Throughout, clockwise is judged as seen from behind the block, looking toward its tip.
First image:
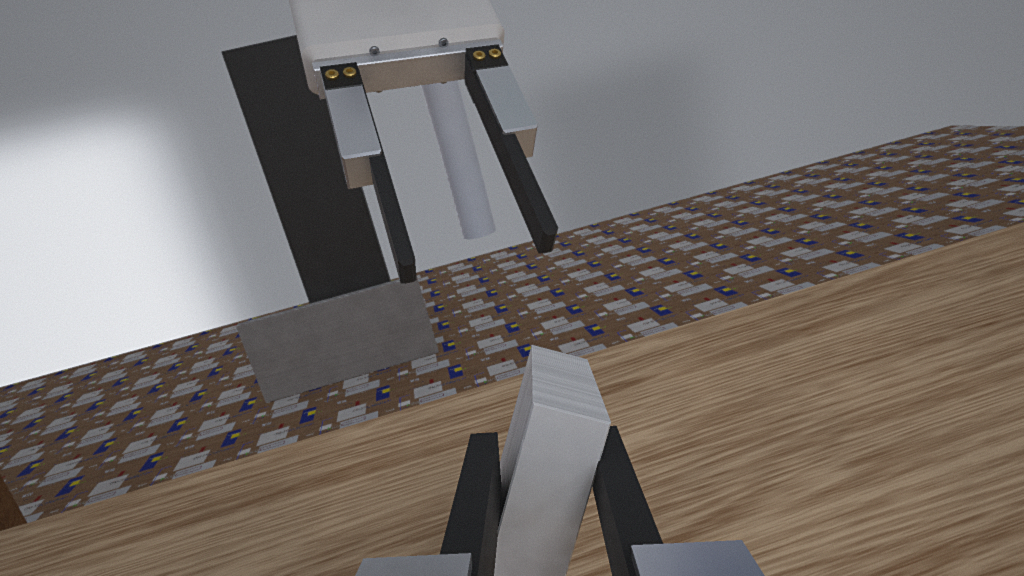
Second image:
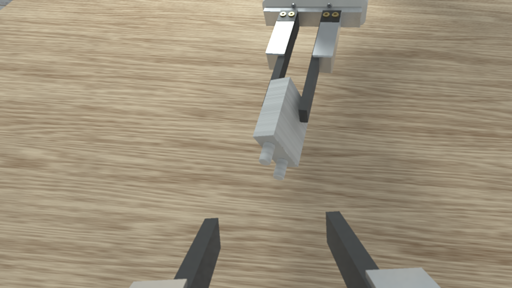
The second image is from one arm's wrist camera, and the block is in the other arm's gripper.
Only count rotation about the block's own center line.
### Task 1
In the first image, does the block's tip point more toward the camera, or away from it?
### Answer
away
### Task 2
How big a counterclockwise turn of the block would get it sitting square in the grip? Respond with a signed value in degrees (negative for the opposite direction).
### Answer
+18
